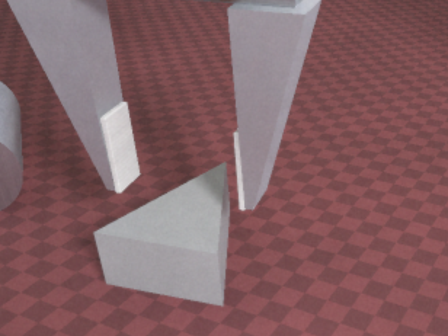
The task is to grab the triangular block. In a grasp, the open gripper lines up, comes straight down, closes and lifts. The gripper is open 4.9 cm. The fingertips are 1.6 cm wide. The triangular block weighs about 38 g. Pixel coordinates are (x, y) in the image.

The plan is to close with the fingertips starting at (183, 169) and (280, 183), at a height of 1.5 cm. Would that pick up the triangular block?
Yes
